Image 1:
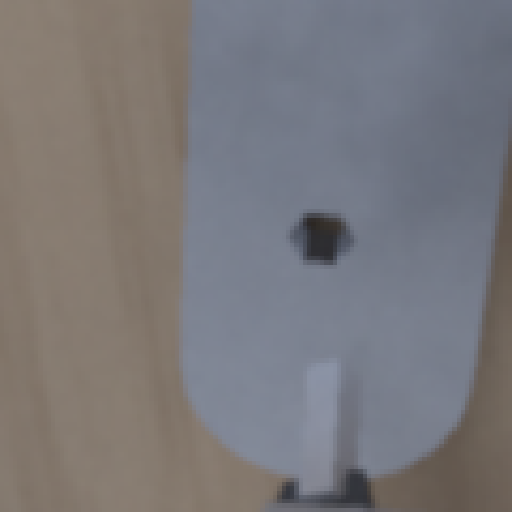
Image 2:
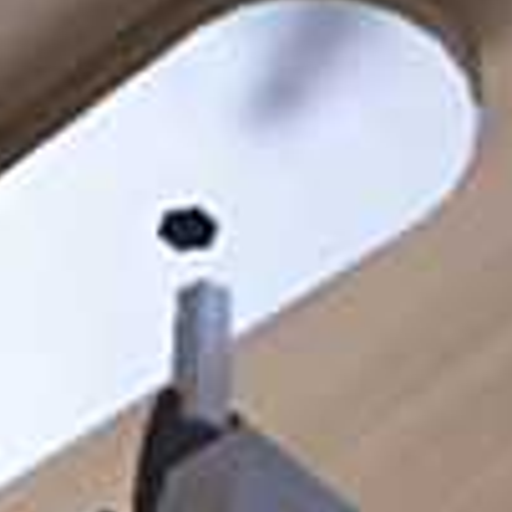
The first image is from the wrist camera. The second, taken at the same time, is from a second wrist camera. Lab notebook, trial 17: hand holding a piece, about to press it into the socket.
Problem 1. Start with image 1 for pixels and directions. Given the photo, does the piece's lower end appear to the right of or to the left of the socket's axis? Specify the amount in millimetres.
right, 2.2 mm

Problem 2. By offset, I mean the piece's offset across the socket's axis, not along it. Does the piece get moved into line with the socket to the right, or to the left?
left

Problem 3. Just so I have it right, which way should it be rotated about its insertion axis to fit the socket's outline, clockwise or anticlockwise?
Clockwise

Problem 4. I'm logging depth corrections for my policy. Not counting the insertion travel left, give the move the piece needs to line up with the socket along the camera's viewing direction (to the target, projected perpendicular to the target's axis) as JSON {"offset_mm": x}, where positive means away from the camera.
{"offset_mm": -4.3}

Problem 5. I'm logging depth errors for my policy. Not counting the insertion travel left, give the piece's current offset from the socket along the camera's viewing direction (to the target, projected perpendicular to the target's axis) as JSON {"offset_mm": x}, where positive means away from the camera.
{"offset_mm": 4.3}

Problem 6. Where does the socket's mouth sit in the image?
(321, 238)

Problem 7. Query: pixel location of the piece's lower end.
(332, 380)

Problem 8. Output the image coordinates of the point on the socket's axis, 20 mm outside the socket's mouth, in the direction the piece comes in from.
(300, 398)

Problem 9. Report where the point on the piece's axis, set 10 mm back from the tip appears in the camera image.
(326, 470)

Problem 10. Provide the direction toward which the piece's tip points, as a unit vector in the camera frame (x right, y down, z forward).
[0.10, -0.70, 0.70]

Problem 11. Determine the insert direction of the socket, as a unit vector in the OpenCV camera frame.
[0.13, -0.67, 0.73]

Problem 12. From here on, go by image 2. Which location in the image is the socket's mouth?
(188, 229)

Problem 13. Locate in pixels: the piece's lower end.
(204, 299)

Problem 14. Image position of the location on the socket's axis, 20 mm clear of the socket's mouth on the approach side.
(175, 420)

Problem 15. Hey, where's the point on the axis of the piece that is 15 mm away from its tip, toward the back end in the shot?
(196, 447)

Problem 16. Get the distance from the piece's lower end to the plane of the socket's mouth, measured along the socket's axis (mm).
12.3 mm

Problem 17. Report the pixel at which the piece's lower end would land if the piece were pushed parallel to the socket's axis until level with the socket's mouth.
(211, 186)

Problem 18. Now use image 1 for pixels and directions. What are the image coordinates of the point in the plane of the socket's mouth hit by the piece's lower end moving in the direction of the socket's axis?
(343, 285)
